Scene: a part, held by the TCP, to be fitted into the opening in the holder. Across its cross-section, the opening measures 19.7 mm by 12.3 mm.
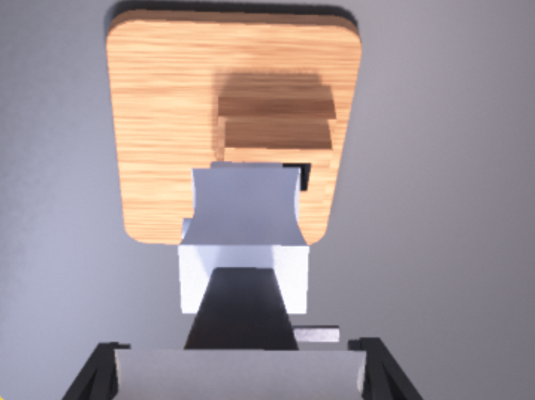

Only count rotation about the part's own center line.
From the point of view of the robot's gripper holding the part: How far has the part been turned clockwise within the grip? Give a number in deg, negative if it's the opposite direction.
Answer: 0
